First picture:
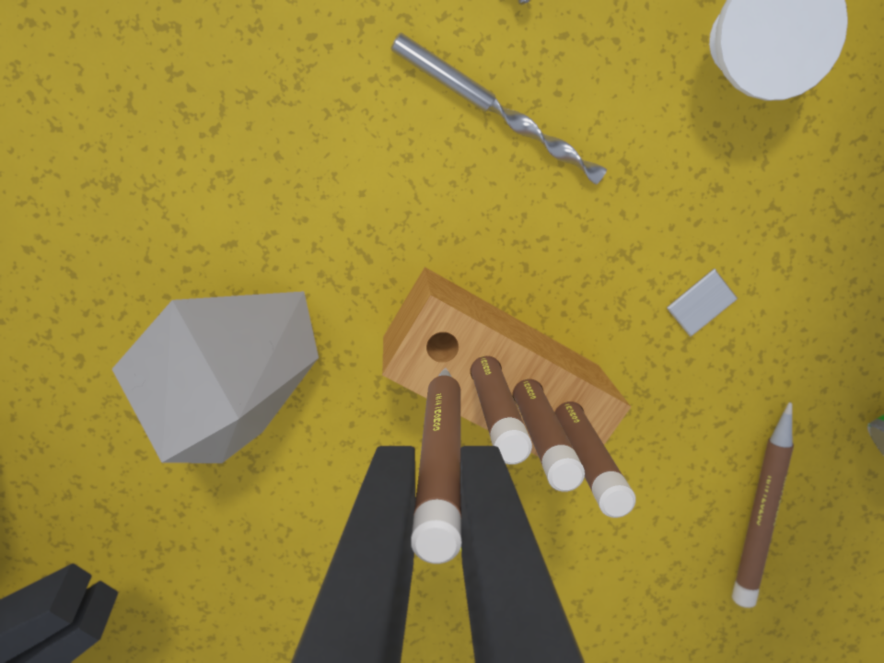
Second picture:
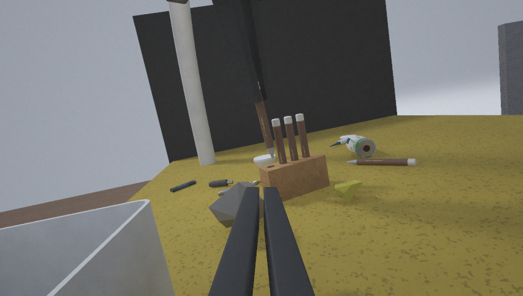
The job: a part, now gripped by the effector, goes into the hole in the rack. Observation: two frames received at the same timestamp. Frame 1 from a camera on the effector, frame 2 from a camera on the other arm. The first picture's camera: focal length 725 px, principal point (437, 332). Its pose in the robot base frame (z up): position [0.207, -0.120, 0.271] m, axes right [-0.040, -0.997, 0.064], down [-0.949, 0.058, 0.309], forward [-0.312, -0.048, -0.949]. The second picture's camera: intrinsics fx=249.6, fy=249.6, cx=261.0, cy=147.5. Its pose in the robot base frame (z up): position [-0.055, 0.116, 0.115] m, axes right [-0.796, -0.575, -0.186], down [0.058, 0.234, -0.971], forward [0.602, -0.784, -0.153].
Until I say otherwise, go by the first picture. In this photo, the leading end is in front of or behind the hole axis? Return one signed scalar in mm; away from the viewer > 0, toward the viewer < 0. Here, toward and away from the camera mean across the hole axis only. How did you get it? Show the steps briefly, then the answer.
The first picture: leading end at (445, 369), hole at (442, 347)
The second picture: leading end at (273, 160), hole at (271, 166)
Let g be the gap along the axis, d the offset away from the first picture's camera, and s the offset to the right in the first picture
s ≈ -0.6 mm
In the first picture it looks 7.3 mm out along the axis: 0.34 g + 0.94 d = 7.3
In the second picture it looks 6.4 mm out along the axis: 0.97 g - 0.11 d + 0.21 s = 6.4
Solving: g = 7.3 mm, d = 5.1 mm
Answer: 5.1

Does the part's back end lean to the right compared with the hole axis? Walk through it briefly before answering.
Leading end at (445, 369)
50 mm back along its center line: (441, 437)
If it were straight, that would be at (459, 437)
The difference has a component of 17.4 px to the left
At about 3.81 px/mm, that's 17.4 / 3.81 = 4.6 mm
Its back end leans asin(4.6 / 50) = 5° that way, so its leading end points to the right
Answer: no
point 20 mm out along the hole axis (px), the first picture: (447, 368)
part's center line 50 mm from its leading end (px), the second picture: (264, 122)
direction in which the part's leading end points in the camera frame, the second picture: [0.24, 0.94, 0.22]
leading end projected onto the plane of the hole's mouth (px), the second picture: (274, 166)
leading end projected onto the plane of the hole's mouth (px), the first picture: (443, 361)

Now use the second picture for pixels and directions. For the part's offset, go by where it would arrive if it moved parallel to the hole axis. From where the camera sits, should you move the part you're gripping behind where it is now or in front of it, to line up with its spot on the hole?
Behind

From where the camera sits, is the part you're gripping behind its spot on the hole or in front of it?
In front
